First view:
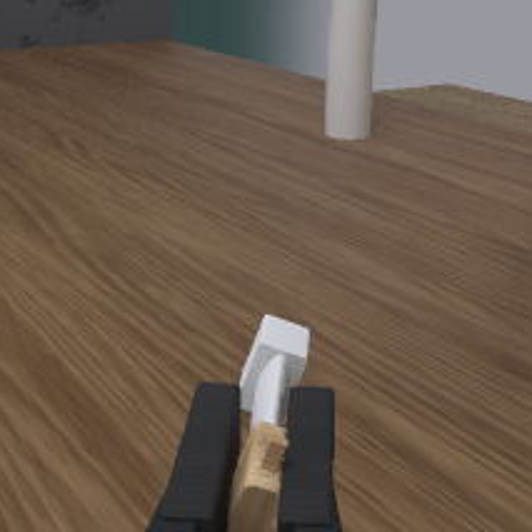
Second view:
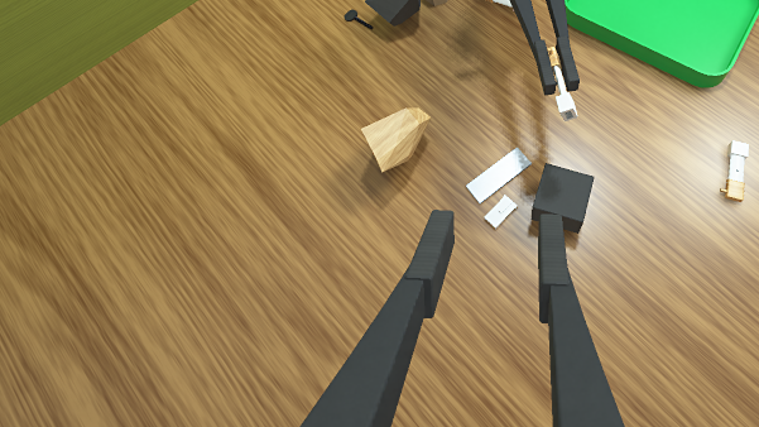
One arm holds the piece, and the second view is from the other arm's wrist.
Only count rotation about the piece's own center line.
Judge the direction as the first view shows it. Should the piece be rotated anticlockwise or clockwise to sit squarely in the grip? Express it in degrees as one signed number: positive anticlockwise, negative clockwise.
+18.7

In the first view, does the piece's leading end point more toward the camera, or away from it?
away

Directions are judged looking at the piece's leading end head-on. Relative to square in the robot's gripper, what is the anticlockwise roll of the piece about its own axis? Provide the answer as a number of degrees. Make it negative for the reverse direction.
+18.7
